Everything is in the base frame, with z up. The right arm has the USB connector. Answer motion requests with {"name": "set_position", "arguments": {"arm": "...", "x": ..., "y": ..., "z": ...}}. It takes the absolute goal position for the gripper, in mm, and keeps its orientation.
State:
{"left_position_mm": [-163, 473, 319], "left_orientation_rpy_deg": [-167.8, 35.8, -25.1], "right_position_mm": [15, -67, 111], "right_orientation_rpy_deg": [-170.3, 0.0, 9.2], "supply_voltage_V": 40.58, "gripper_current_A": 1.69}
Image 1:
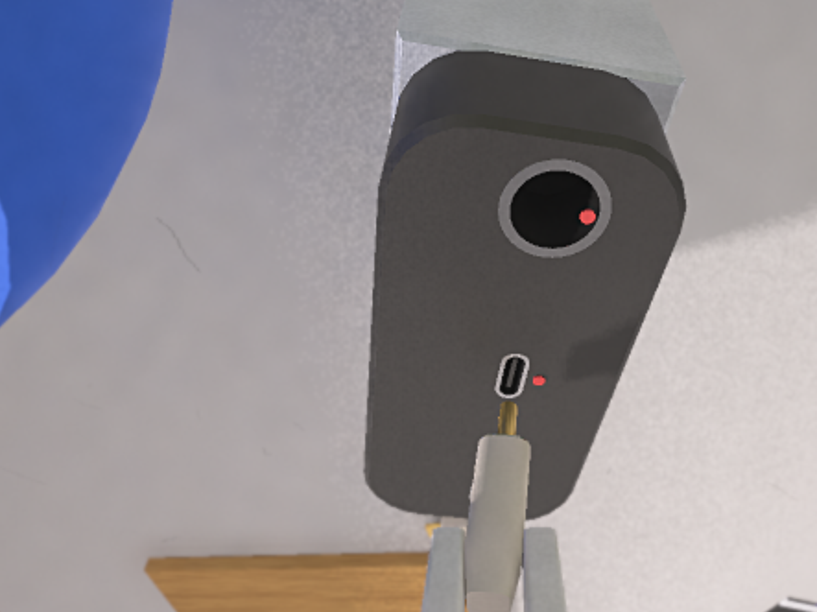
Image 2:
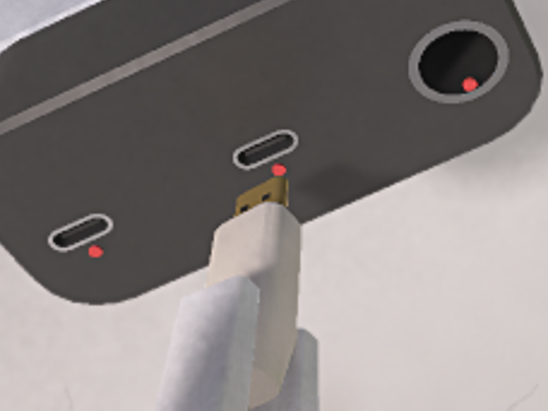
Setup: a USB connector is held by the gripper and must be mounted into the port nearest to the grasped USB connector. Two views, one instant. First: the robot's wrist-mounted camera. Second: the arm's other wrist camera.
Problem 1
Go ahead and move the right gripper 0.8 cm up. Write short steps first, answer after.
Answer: Now at [15, -67, 111]
Move by [0, 0, 8]
x: 15 + 0 = 15
y: -67 + 0 = -67
z: 111 + 8 = 119
So: {"name": "set_position", "arguments": {"arm": "right", "x": 15, "y": -67, "z": 119}}
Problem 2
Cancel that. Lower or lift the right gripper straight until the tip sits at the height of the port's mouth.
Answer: {"name": "set_position", "arguments": {"arm": "right", "x": 15, "y": -67, "z": 103}}
